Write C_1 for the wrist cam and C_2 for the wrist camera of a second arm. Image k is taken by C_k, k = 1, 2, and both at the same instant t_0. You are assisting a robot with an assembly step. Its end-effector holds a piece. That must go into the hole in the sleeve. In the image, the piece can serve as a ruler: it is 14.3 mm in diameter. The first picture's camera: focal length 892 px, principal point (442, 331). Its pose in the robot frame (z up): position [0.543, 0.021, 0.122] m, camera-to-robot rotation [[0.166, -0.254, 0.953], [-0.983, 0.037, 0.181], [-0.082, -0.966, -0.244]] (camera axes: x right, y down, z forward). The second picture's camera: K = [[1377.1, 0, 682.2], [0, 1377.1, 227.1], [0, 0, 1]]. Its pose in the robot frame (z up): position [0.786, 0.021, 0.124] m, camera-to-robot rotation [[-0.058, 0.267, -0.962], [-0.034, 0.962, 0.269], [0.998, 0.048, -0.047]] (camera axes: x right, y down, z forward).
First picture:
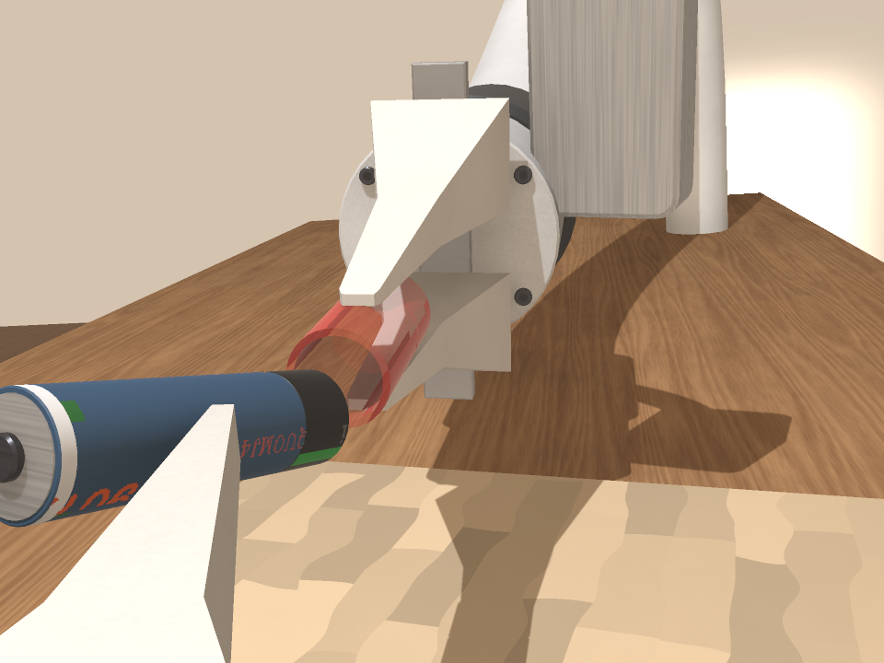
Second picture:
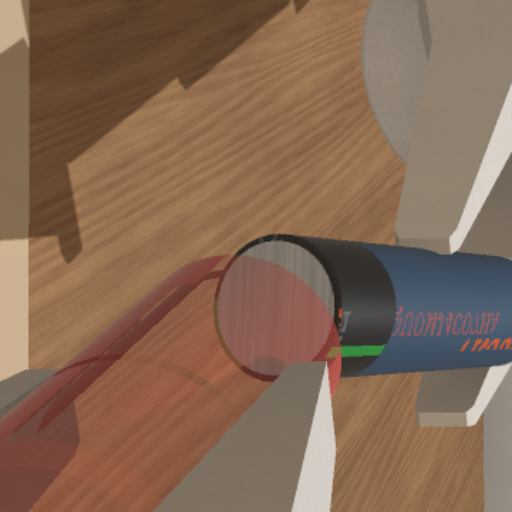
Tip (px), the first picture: (311, 416)
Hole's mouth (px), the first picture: (338, 379)
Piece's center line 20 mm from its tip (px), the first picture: (218, 429)
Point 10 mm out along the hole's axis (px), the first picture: (320, 403)
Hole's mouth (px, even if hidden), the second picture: (239, 352)
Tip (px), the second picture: (274, 307)
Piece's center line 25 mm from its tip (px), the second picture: (403, 309)
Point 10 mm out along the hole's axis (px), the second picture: (272, 314)
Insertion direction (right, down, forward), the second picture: [0.00, 0.27, -0.96]
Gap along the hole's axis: 13 mm
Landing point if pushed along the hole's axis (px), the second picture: (230, 358)
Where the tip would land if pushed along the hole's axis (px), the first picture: (335, 383)
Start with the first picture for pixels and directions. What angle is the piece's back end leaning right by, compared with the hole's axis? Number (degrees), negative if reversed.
-20
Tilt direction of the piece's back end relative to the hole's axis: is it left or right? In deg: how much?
20° left
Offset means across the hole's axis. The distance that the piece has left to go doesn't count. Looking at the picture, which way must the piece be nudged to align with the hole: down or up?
Up
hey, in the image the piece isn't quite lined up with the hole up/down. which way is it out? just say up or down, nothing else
down
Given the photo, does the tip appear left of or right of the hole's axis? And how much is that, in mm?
0 mm
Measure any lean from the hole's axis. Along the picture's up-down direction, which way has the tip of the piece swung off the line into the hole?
Downward
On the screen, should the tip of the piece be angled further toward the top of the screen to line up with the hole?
Yes
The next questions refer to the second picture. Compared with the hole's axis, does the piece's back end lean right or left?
Right
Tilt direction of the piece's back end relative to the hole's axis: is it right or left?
Right
